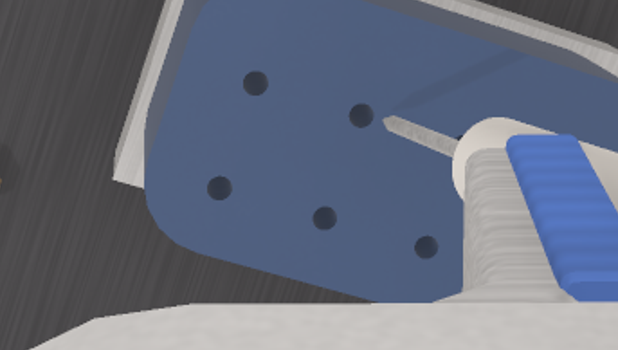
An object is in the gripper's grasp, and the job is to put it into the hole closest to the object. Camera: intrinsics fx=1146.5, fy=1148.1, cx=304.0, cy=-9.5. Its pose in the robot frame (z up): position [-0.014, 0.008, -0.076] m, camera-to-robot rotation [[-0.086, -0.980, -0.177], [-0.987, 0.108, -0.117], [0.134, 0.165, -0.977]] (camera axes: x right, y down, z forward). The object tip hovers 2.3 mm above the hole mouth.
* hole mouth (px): (361, 115)
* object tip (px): (383, 119)
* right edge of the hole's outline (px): (373, 115)
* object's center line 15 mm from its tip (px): (428, 138)
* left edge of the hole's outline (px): (348, 116)
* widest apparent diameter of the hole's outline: 25 px
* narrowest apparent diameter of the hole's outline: 24 px
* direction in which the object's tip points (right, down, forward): [-0.32, -0.05, 0.94]
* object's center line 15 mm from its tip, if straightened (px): (406, 151)
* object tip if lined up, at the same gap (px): (364, 120)
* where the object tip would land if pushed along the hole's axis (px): (380, 115)
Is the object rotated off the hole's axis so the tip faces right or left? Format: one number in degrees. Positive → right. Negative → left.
-11
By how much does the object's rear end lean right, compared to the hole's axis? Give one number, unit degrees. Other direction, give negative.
11
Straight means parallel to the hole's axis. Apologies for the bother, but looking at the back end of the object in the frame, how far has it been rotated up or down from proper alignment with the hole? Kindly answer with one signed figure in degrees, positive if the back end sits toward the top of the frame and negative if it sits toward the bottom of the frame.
+6°
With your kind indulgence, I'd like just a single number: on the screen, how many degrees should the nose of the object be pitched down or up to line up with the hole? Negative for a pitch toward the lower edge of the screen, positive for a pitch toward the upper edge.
+6°
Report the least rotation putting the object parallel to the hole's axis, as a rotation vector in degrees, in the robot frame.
[-12, -5, 0]
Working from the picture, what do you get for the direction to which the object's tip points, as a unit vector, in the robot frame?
[-0.09, 0.20, -0.97]
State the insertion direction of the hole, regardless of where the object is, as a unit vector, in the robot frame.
[0.00, 0.00, -1.00]
